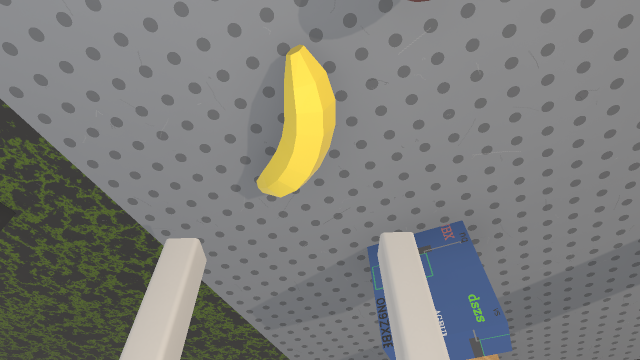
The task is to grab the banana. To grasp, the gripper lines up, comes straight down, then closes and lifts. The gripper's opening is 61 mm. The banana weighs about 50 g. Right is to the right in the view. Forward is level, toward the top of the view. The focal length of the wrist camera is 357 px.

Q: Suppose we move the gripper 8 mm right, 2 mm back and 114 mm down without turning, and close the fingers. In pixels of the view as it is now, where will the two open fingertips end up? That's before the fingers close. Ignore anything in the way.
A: (260, 98) and (363, 96)

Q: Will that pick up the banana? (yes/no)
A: yes

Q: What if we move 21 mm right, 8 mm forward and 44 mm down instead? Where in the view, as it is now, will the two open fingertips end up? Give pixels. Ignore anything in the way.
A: (272, 155) and (414, 151)

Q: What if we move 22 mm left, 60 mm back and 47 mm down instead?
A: (206, 251) and (315, 248)

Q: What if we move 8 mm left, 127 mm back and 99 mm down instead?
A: (255, 251) and (333, 249)
